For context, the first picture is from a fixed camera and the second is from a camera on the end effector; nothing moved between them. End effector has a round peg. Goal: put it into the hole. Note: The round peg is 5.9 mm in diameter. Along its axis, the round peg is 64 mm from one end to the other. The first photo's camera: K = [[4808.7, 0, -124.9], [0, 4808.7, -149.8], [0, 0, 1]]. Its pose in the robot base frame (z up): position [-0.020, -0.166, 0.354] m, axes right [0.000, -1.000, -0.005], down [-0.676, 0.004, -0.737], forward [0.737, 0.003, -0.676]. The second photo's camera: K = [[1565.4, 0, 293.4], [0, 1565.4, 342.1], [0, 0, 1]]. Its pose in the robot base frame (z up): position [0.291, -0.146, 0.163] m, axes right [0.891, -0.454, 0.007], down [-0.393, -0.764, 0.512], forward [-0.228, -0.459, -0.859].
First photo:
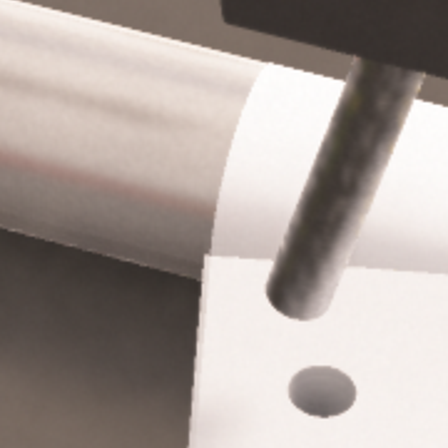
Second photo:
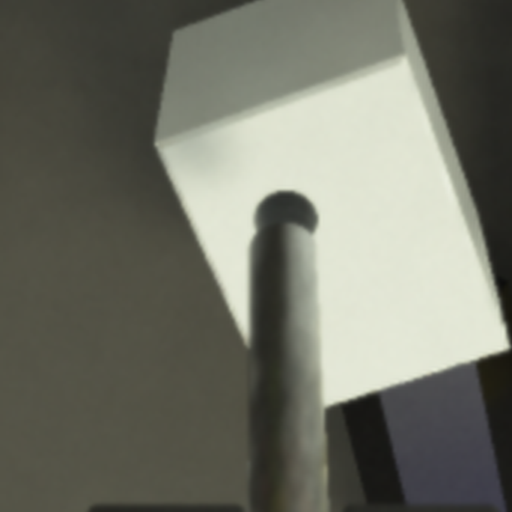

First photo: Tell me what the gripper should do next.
Tilt the round peg's rear end 11° left and 3° to the far side, pivoting on its tip. Move the round peg 3 mm right and 1 mm to the near side. Then push it straight in.
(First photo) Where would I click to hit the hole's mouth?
(322, 391)
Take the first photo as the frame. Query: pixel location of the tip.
(296, 296)
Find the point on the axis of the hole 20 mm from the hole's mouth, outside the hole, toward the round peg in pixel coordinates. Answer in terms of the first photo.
(335, 237)
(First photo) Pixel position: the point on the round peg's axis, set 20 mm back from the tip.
(354, 154)
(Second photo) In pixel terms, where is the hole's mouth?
(285, 219)
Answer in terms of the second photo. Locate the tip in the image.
(282, 246)
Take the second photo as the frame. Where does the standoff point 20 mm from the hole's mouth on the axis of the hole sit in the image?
(286, 326)
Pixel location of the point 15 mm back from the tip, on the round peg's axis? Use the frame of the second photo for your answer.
(285, 363)
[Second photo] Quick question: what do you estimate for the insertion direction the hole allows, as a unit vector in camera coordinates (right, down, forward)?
[-0.01, -0.51, 0.86]
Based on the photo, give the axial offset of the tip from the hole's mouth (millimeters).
11
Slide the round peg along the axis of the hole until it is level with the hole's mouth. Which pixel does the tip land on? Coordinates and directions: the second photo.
(282, 190)
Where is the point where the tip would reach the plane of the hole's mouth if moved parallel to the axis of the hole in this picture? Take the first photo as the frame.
(289, 381)
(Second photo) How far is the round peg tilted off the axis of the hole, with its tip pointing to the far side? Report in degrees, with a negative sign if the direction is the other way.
-12
